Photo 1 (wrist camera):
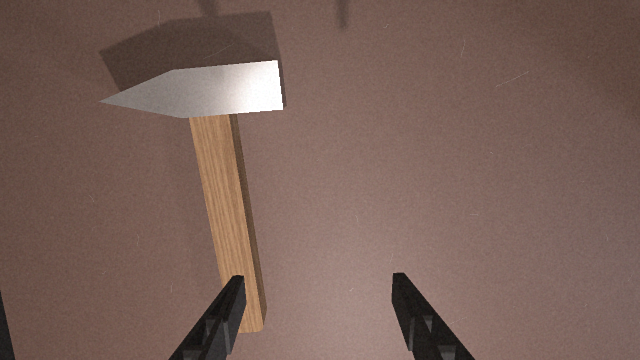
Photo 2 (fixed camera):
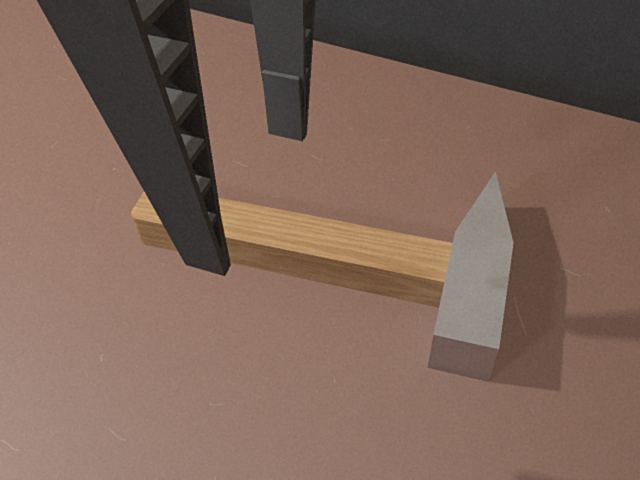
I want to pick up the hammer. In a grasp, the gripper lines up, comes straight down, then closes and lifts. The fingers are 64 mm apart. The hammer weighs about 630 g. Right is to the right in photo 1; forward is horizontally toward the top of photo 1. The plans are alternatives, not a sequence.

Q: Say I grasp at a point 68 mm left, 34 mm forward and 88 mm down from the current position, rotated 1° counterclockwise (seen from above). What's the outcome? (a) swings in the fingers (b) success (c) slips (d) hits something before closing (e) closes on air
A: e

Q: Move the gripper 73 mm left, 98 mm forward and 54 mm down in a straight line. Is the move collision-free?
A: Yes

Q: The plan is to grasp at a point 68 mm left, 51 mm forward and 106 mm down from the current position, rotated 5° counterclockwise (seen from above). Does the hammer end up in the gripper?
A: Yes.

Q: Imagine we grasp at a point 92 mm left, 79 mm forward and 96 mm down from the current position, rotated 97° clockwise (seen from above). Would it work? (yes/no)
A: yes

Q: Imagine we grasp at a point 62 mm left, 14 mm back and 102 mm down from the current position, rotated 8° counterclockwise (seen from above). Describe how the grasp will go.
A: It swings in the fingers, since they grip too far from its center of mass.

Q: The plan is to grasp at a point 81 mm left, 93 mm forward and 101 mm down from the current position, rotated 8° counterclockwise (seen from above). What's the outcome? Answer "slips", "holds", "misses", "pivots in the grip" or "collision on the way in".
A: collision on the way in

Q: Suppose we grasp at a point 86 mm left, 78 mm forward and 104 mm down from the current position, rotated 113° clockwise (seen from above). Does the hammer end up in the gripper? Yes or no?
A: Yes
